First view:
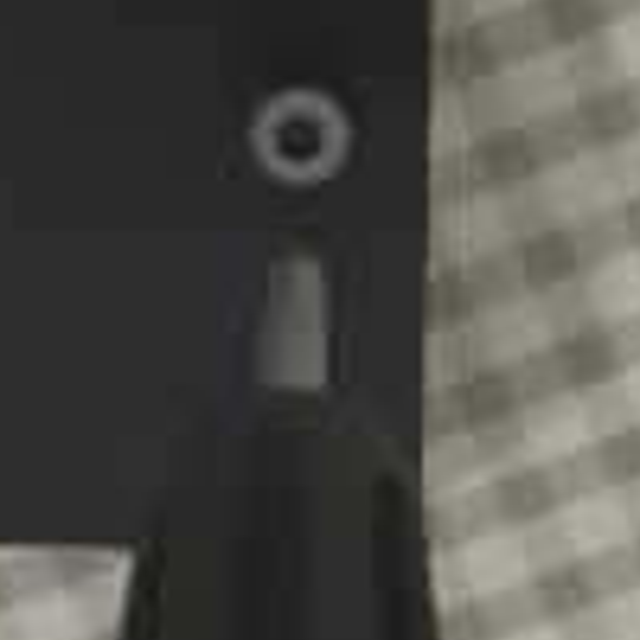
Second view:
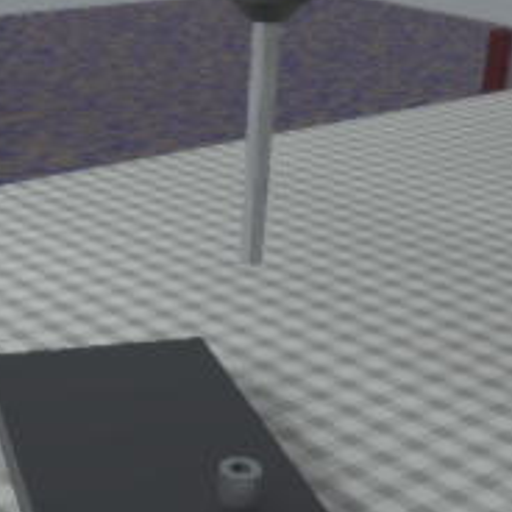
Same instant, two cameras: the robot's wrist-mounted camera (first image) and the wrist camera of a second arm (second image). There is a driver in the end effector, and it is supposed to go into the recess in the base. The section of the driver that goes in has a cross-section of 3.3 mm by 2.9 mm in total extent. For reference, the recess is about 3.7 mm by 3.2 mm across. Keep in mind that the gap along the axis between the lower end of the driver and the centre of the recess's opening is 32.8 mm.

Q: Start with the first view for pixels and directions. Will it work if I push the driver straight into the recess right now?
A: Yes. It's lined up and straight, so guide it straight in.
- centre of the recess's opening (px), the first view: (300, 137)
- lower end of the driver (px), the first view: (296, 280)
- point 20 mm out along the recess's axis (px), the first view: (298, 213)
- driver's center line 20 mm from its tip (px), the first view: (292, 397)
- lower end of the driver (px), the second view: (251, 262)
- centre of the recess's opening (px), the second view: (240, 467)
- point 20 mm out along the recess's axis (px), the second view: (248, 346)
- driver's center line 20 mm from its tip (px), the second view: (260, 118)
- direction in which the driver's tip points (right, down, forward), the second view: [-0.03, 0.89, 0.46]
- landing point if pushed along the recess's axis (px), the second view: (237, 468)
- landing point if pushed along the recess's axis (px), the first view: (300, 143)
